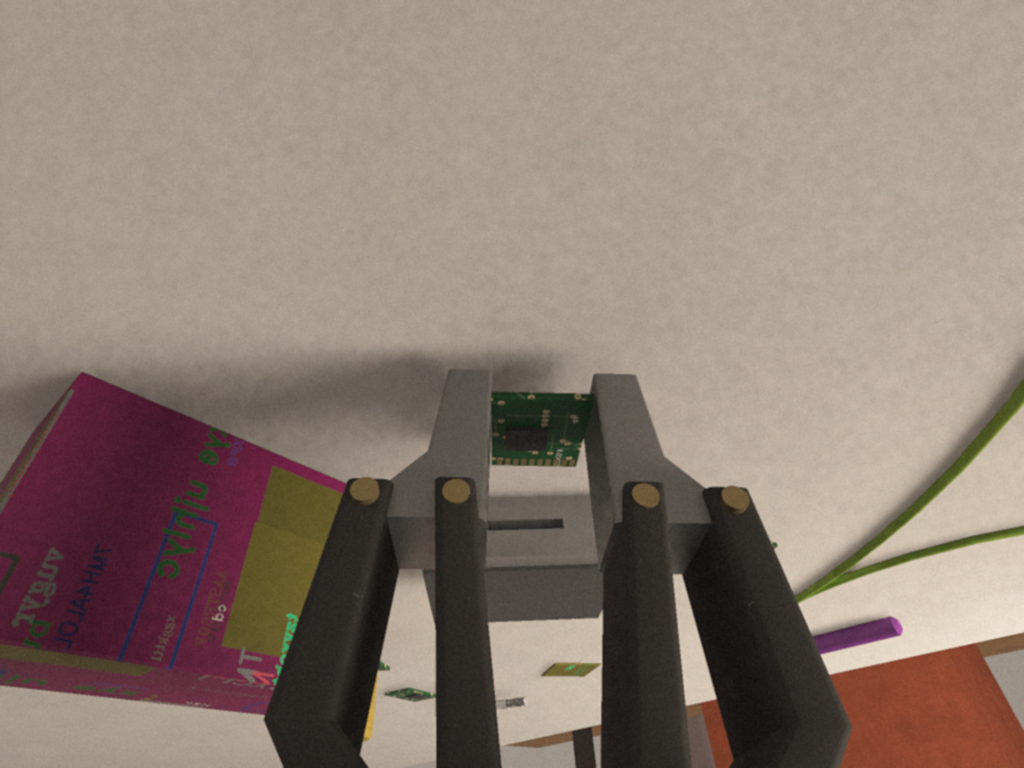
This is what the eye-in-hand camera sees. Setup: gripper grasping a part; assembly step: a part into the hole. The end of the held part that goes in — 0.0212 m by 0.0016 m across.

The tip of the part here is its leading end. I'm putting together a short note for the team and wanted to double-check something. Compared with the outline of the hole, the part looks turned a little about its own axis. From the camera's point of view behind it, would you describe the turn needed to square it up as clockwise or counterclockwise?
Counterclockwise
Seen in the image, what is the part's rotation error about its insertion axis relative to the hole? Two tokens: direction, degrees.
clockwise 3
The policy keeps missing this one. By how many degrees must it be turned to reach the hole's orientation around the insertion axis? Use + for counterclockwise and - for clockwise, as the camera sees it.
3°
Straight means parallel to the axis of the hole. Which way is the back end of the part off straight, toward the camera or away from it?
Toward the camera, by 5°.
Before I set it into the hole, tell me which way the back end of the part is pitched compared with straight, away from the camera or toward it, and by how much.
Toward the camera by 5°
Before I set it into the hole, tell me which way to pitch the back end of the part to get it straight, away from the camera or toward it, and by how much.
Away from the camera by 5°
